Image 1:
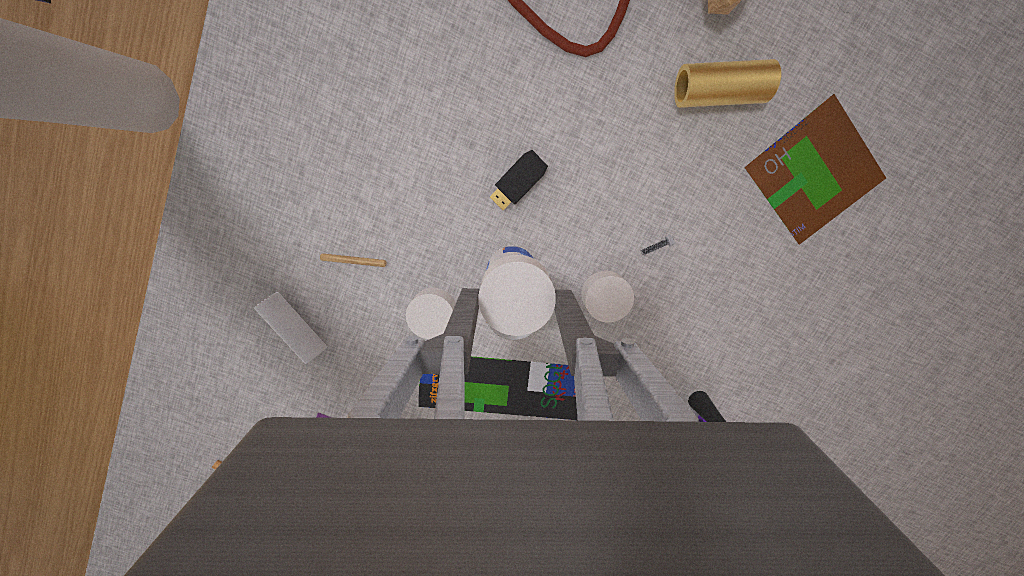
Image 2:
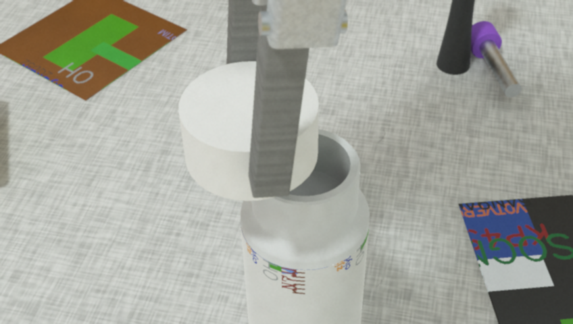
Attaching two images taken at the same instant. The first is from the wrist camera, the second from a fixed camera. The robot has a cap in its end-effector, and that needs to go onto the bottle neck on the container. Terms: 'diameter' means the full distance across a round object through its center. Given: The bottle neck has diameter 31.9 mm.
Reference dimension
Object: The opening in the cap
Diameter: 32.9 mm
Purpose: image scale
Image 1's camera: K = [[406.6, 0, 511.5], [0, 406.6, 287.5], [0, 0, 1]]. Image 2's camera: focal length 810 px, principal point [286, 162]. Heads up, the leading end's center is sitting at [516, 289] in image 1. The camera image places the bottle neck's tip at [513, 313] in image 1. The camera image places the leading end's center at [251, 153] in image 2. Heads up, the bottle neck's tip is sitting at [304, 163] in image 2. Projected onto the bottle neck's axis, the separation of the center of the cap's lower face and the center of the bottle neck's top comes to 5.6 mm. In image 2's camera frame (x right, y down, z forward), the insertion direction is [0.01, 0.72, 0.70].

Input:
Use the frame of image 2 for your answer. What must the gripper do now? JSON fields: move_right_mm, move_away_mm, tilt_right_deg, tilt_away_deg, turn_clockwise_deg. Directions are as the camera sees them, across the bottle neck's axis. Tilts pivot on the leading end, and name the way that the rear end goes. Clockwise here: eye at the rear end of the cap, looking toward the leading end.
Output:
{"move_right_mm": 15.0, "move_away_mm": 1.3, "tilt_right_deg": 0, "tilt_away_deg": 0, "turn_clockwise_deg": 0}
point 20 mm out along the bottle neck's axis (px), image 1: [514, 326]
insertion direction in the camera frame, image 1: [-0.01, -0.27, 0.96]
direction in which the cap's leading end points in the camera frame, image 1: [-0.01, -0.27, 0.96]
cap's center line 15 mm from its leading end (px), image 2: [249, 112]
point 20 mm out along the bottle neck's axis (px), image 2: [305, 109]
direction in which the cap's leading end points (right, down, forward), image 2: [0.01, 0.72, 0.70]
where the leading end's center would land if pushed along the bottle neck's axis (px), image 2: [252, 167]
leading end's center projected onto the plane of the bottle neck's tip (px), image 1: [516, 286]
